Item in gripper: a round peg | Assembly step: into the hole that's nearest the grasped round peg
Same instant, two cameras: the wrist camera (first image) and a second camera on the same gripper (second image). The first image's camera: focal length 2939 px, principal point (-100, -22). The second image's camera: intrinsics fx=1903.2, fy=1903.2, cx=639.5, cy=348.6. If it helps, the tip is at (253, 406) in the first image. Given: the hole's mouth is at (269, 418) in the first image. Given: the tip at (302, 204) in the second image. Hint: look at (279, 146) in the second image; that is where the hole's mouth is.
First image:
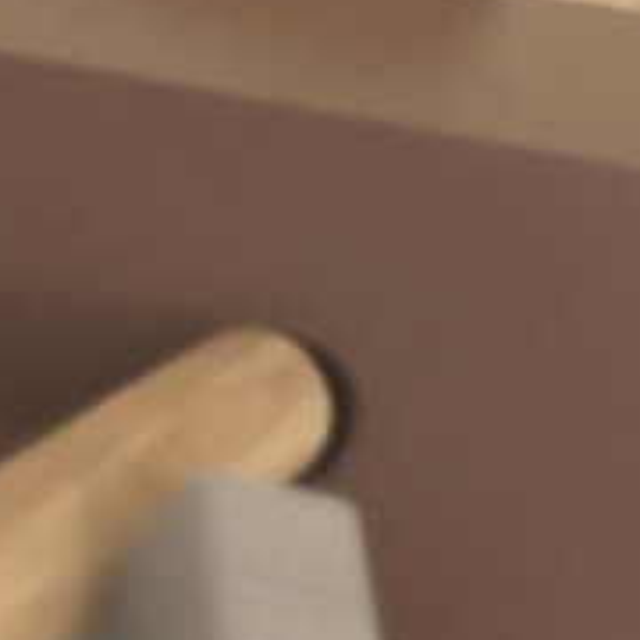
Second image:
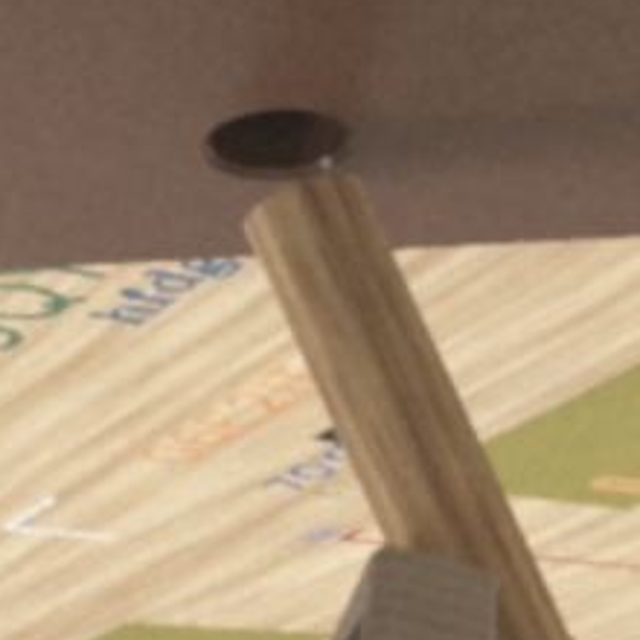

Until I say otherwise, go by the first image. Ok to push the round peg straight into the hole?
Not yet. Tilt the round peg's back end 17 deg right and 8 deg away from the camera, pivoting on its tip. Move the round peg 1 mm right and 2 mm away from the camera. Then push it straight in.

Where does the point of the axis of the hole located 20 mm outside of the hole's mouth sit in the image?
(280, 587)

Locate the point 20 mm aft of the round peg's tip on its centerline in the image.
(109, 506)

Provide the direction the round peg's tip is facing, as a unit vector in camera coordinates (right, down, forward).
[0.40, -0.07, 0.92]

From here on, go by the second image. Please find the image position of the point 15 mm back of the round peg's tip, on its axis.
(406, 432)

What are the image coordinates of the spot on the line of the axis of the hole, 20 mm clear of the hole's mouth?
(306, 473)

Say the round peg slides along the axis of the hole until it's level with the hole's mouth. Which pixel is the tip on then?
(298, 157)

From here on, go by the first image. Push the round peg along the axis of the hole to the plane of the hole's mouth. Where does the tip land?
(252, 384)

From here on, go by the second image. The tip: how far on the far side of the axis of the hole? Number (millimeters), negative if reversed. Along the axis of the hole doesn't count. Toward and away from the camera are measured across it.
+2

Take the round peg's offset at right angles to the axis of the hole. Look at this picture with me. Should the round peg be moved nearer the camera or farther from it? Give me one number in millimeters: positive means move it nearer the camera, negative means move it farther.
+2 mm

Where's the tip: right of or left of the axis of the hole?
Right

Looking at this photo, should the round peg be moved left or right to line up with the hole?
It should be moved left.
